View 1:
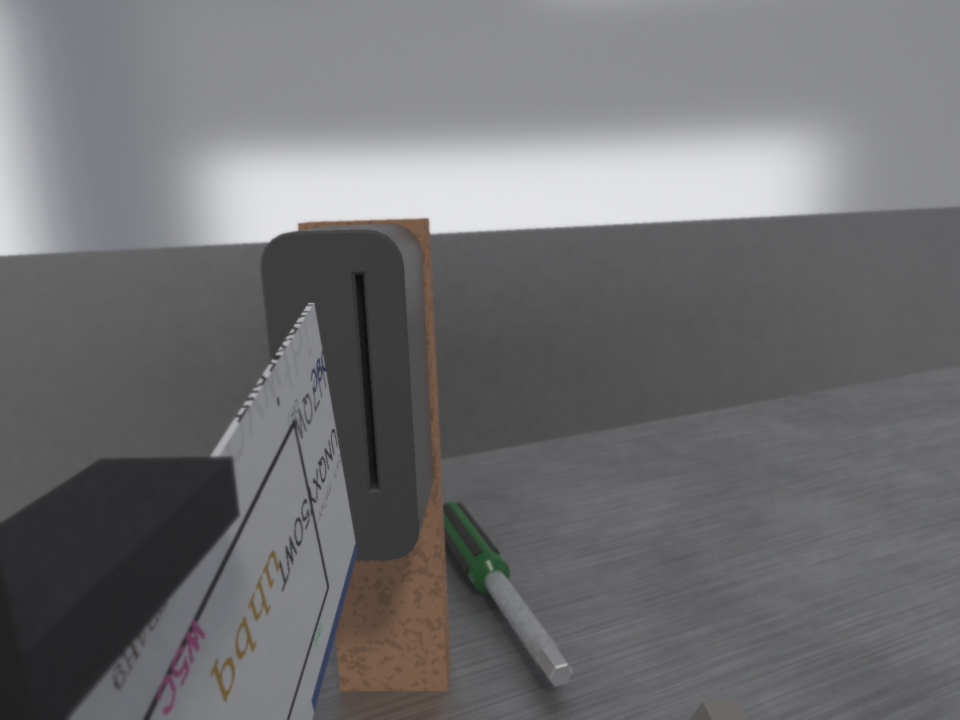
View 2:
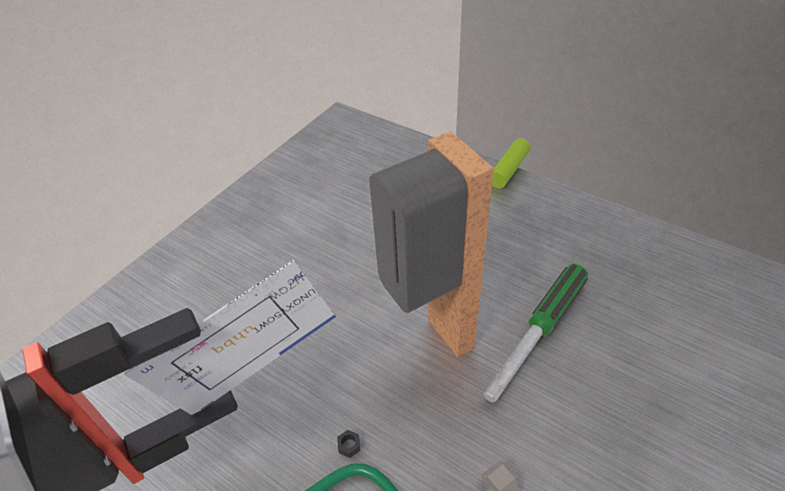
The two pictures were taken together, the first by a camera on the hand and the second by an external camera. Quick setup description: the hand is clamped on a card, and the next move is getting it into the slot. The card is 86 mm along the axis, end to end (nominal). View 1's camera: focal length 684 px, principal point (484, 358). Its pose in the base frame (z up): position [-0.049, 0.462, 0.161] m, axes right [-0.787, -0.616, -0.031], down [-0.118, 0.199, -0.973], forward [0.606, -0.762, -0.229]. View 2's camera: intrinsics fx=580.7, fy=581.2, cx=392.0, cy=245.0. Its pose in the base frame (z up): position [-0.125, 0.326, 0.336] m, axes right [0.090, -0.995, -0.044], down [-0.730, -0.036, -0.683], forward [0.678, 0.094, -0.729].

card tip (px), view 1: (335, 440)
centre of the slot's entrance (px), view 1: (366, 386)
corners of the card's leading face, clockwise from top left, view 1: (310, 310), (315, 310), (356, 547), (352, 547)
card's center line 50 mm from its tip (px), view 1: (238, 692)
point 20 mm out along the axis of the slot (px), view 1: (348, 411)
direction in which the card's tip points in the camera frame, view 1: [0.03, -0.48, 0.88]
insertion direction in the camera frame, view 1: [0.03, -0.23, 0.97]
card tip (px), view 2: (316, 290)
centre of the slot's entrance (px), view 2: (395, 250)
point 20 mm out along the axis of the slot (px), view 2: (361, 266)
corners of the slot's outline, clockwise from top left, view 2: (392, 210), (394, 212), (398, 284), (396, 282)
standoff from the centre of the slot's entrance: 46.6 mm
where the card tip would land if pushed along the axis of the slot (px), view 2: (399, 251)
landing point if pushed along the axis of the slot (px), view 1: (382, 374)
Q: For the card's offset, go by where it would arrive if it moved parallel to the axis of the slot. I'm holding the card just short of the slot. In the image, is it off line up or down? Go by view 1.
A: up
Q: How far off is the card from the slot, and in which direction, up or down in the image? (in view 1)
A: 3.0 mm up
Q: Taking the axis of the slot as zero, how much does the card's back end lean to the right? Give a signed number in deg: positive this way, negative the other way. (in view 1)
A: 0
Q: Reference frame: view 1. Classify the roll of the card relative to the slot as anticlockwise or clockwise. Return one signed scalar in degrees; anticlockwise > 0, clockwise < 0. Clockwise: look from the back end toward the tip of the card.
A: 0
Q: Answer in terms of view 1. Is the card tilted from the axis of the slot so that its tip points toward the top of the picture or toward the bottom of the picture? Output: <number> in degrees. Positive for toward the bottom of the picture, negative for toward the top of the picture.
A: -15
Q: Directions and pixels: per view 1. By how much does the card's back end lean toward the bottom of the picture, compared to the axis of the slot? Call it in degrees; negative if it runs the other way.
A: 15
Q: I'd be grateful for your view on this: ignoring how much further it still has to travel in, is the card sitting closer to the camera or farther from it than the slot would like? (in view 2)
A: closer
